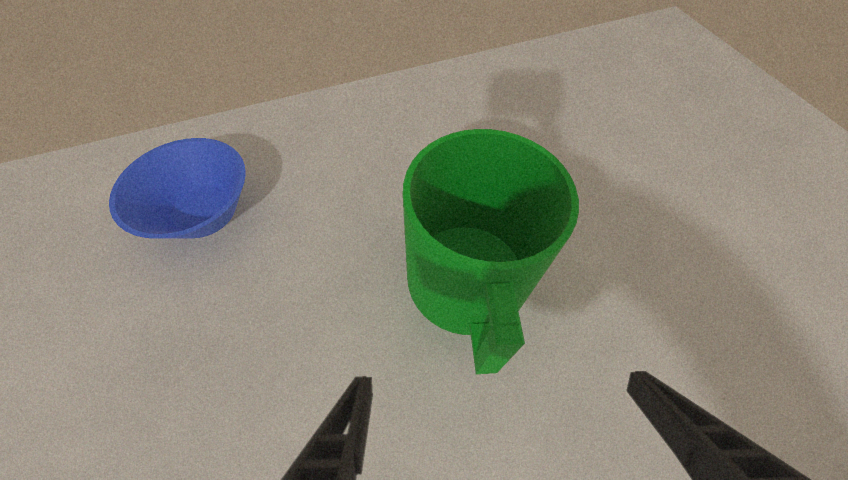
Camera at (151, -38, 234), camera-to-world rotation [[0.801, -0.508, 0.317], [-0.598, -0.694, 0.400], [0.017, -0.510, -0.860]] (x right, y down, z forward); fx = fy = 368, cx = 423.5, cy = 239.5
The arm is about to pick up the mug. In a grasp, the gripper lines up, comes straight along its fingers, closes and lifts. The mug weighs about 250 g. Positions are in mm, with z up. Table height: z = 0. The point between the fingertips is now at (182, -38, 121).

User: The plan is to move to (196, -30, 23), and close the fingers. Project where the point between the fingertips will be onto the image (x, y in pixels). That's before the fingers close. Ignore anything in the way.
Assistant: (475, 385)

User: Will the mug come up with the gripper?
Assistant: No.

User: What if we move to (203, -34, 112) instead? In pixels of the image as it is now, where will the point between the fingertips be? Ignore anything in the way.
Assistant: (536, 338)

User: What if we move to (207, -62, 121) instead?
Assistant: (622, 400)
